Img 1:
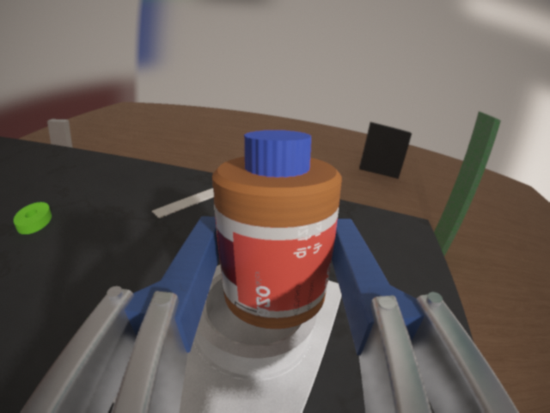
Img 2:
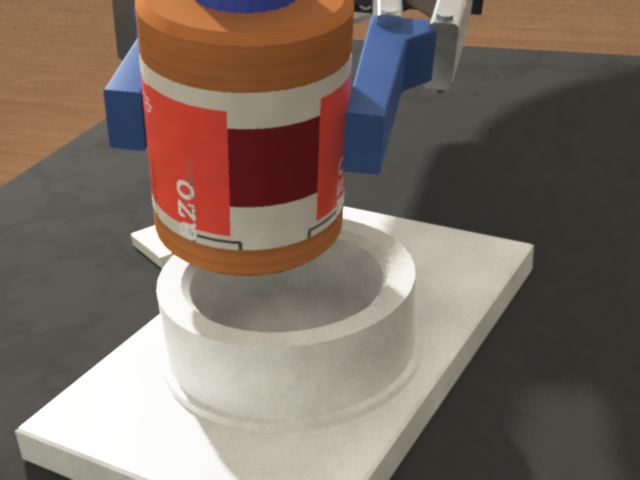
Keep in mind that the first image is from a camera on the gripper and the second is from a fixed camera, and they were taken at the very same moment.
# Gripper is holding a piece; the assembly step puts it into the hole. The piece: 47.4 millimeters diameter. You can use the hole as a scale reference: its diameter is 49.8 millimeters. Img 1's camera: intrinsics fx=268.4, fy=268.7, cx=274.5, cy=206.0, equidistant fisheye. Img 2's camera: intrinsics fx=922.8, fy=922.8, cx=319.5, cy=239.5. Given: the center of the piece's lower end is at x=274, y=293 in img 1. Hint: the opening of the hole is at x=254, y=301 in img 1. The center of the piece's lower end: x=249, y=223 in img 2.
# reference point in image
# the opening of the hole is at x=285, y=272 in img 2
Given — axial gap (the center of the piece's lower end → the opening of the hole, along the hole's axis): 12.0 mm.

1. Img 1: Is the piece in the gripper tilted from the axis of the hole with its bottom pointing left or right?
Right
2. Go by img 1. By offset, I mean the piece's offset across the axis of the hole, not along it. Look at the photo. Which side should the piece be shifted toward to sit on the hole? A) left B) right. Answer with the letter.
A
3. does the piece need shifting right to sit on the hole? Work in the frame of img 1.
no
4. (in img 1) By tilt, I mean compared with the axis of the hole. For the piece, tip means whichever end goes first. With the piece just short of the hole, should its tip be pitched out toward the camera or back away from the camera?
Back away from the camera
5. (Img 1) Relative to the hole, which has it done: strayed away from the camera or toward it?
toward
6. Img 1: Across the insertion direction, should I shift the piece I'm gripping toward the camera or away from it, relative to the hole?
I should shift it away from the camera.
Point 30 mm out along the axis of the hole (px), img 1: x=258, y=258
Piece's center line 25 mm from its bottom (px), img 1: x=275, y=250
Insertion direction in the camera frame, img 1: [-0.11, 0.85, 0.51]
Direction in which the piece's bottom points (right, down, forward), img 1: [-0.01, 0.91, 0.41]
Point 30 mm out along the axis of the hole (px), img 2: x=277, y=165
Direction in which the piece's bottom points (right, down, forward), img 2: [-0.03, 0.81, 0.58]
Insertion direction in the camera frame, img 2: [0.05, 0.88, 0.48]
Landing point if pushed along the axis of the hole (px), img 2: x=253, y=264
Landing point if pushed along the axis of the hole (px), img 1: x=272, y=308
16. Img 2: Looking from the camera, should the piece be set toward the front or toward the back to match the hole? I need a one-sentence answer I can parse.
It should be set toward the front.
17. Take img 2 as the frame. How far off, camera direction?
5.8 mm too far from the camera.
